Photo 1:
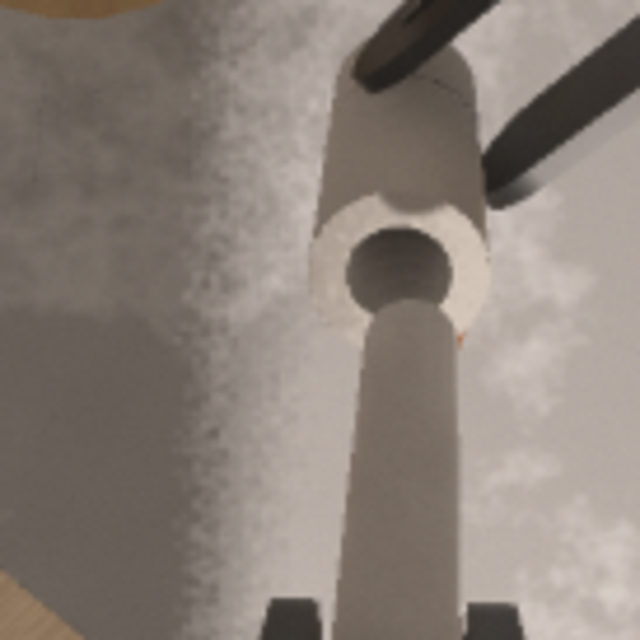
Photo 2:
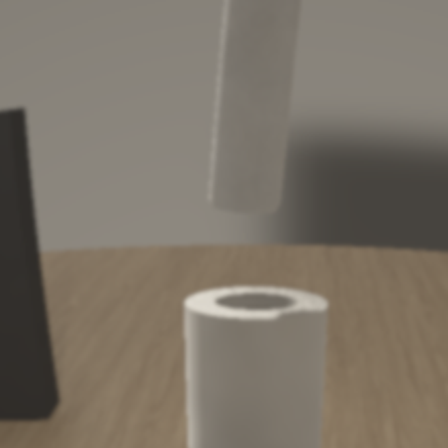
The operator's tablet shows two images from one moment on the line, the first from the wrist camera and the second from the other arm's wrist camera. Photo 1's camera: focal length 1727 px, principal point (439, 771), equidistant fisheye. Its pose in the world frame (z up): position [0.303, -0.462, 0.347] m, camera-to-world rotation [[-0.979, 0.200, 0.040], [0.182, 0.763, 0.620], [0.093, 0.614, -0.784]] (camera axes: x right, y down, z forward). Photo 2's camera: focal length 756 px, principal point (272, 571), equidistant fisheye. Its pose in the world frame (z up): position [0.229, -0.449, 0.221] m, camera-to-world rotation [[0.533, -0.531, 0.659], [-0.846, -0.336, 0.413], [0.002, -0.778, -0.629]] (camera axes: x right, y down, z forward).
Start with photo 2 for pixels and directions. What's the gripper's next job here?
Tilt the held object's tail end 4° left and 3° to the far side, pivoting on its tip. Shift the held object 2 mm right. Then push it straight in.

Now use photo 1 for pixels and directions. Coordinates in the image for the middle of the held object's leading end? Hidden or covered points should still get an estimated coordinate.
(411, 338)

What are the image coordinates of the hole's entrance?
(399, 274)

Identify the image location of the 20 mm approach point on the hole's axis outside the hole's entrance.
(396, 371)

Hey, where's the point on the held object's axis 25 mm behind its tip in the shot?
(405, 458)

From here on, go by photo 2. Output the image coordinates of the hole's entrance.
(256, 301)

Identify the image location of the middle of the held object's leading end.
(243, 208)

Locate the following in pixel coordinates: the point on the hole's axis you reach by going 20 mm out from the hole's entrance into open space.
(258, 139)

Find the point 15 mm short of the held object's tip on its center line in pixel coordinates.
(254, 85)

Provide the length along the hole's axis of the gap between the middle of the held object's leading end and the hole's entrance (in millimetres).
12

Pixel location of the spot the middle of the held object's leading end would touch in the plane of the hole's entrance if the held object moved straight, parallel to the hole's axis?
(243, 301)

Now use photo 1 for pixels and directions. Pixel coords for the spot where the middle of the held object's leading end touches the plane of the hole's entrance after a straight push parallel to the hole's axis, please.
(412, 284)
